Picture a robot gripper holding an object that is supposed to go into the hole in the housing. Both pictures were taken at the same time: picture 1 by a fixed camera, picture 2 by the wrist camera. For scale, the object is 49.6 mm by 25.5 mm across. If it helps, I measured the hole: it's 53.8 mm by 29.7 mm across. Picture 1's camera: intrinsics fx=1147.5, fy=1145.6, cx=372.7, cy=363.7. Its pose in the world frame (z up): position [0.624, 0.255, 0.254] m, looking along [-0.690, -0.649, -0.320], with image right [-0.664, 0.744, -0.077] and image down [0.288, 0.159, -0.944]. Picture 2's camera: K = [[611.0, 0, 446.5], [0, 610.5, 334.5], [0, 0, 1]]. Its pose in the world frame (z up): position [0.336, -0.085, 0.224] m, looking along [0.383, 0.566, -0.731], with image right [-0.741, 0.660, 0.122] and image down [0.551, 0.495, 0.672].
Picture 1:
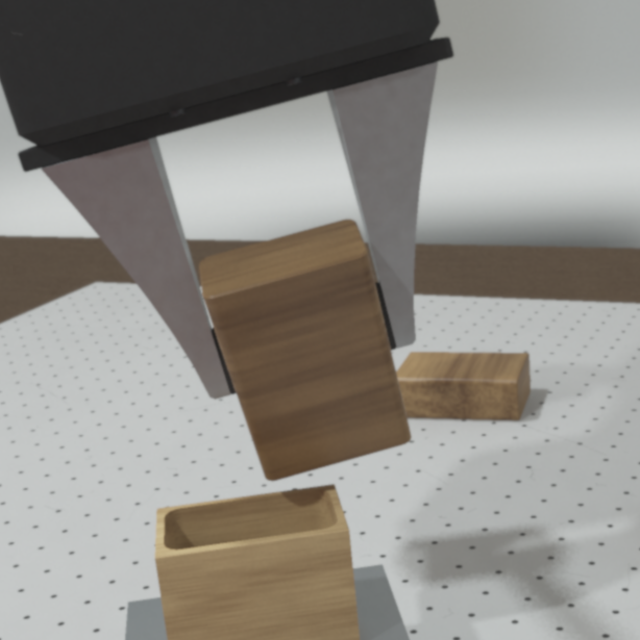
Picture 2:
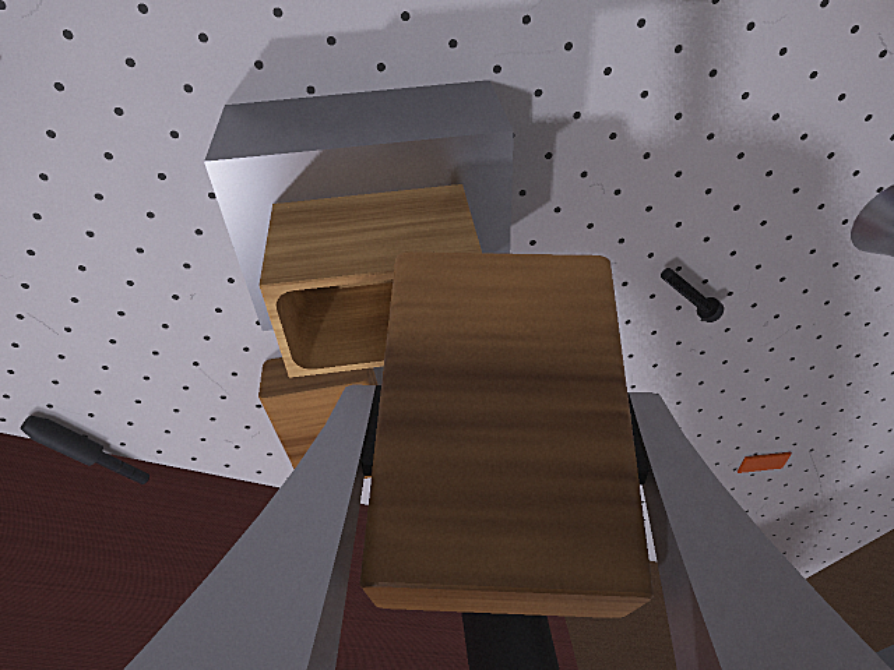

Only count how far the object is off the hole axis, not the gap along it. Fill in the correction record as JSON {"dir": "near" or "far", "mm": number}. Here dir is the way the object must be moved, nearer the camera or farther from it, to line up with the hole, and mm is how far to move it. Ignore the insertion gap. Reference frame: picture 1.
{"dir": "near", "mm": 21.7}
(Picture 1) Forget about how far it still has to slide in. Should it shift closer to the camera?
Yes
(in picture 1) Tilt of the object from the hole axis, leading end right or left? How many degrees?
right, 9°
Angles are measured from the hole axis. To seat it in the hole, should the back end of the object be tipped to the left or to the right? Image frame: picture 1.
right
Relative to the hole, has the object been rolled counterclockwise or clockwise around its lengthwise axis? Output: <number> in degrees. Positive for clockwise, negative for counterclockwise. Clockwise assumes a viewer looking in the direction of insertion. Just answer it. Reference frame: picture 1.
1
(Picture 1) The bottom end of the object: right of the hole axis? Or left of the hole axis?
right
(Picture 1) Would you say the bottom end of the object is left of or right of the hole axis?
right
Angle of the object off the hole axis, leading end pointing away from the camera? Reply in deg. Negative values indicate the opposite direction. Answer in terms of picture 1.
15
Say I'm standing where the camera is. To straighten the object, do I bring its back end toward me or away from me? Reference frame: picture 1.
Away
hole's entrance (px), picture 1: (249, 518)
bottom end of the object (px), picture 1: (334, 440)
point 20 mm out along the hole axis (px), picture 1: (242, 460)
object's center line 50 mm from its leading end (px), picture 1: (298, 317)
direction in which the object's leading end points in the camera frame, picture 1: [0.20, 0.80, 0.57]
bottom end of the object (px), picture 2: (500, 285)
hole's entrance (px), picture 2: (380, 323)
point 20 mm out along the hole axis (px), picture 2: (384, 374)
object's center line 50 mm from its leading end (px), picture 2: (501, 485)
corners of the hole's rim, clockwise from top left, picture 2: (271, 293), (474, 270), (476, 349), (296, 371)
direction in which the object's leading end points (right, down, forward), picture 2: [0.04, -0.85, 0.53]
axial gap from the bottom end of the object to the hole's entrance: 14.2 mm
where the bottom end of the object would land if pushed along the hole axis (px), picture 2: (489, 252)
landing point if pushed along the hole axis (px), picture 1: (337, 479)
